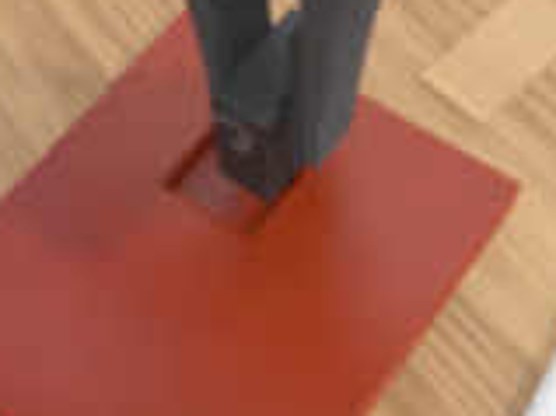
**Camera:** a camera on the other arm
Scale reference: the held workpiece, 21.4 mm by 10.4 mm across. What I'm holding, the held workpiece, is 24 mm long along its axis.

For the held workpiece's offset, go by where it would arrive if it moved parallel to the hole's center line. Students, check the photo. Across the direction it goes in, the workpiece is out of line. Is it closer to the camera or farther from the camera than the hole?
Closer
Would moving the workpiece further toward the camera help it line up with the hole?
No
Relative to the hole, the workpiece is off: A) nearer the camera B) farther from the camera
A
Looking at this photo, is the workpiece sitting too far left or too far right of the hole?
It's sitting too far right.
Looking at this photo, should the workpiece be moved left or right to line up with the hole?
It should be moved left.
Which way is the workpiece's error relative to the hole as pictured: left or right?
Right
